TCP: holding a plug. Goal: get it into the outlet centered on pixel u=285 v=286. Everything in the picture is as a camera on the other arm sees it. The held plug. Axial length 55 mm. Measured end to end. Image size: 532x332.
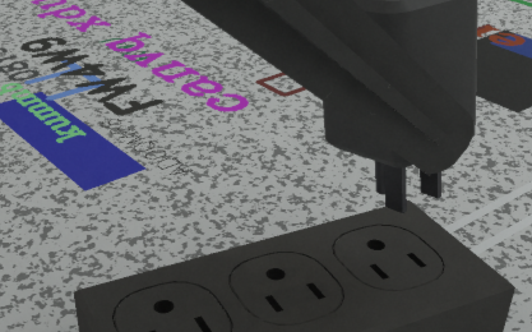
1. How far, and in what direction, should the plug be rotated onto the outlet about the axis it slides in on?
8 degrees clockwise
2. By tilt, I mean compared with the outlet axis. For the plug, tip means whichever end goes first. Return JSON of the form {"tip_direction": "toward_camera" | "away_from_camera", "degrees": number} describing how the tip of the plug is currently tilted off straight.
{"tip_direction": "toward_camera", "degrees": 8}
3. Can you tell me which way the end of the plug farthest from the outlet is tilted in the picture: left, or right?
Left
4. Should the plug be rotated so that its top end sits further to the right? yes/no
yes
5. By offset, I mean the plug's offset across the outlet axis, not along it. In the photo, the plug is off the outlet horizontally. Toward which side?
The right side
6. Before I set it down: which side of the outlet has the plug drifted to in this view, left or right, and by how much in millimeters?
Right, 27.7 millimeters
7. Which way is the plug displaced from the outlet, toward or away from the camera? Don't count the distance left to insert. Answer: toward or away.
away
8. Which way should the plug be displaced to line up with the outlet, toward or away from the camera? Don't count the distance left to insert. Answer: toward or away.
toward
